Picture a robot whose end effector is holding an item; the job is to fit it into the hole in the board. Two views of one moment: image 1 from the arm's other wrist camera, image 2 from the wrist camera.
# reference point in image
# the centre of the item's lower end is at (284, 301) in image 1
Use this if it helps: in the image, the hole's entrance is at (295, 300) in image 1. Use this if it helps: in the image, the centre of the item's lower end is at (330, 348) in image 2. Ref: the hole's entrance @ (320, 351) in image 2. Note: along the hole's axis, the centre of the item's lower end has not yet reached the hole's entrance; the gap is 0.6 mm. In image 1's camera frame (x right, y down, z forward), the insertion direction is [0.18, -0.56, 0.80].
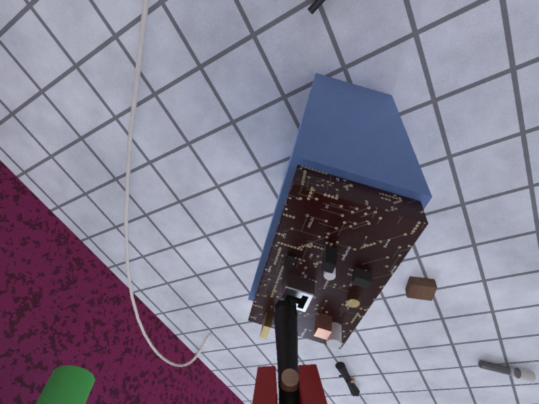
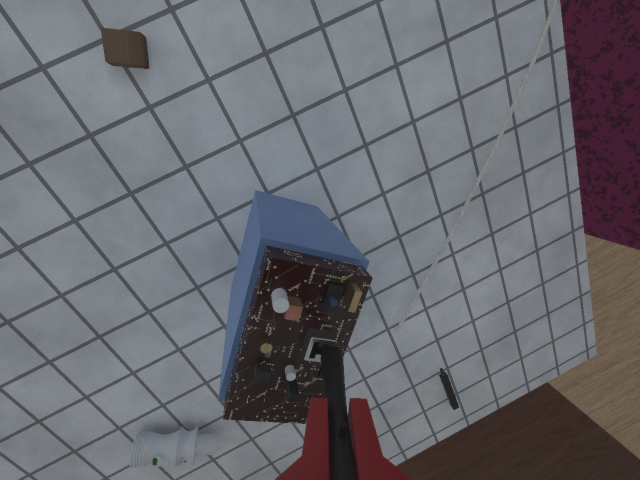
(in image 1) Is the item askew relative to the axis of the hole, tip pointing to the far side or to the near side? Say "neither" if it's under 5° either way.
neither
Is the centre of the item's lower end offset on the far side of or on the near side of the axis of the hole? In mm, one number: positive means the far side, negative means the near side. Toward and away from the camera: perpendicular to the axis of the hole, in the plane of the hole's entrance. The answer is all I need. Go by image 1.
1
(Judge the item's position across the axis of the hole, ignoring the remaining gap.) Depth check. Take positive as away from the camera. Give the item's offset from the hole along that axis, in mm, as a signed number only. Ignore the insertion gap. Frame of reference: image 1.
+1
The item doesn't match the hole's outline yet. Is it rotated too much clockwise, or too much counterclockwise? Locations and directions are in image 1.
It's rotated too much counterclockwise.
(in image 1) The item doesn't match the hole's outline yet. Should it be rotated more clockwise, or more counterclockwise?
It should be rotated more clockwise.
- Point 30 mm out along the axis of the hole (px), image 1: (284, 374)
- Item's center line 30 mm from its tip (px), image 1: (288, 376)
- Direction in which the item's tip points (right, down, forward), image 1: [0.00, -0.57, 0.82]
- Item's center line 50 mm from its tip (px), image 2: (342, 464)
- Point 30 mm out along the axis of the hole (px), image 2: (339, 407)
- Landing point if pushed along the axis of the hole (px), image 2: (330, 347)
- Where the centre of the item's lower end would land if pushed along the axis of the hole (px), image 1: (285, 300)
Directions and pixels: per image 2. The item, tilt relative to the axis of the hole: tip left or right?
Right
